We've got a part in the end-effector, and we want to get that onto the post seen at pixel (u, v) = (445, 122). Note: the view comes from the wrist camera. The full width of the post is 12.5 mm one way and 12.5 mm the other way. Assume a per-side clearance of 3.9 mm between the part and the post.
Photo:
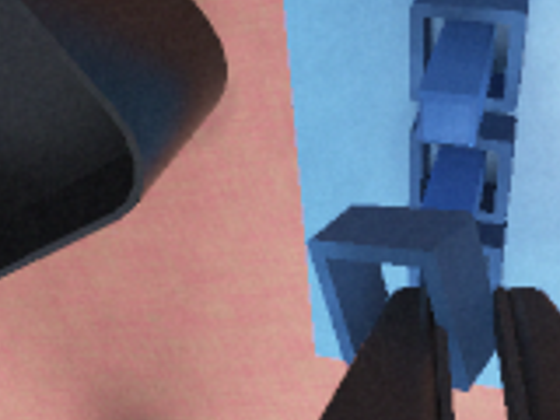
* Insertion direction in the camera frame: [0.22, -0.52, 0.82]
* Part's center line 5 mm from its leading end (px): (411, 286)
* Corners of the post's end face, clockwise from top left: (423, 101), (469, 105), (466, 143), (423, 138)
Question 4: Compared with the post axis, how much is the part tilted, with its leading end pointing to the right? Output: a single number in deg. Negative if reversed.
20
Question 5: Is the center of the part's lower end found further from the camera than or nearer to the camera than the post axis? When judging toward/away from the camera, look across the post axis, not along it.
Further
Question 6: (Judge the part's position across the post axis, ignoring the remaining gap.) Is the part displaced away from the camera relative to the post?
Yes
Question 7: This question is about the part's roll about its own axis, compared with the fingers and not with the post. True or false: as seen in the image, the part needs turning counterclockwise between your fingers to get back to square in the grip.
False
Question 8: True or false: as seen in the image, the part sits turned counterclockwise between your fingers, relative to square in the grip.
True
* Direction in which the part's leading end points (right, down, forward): [0.54, -0.39, 0.75]
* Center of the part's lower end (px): (425, 271)
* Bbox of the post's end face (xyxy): [423, 101, 469, 143]
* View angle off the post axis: 33 deg
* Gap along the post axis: 31 mm
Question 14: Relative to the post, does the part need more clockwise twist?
Yes.
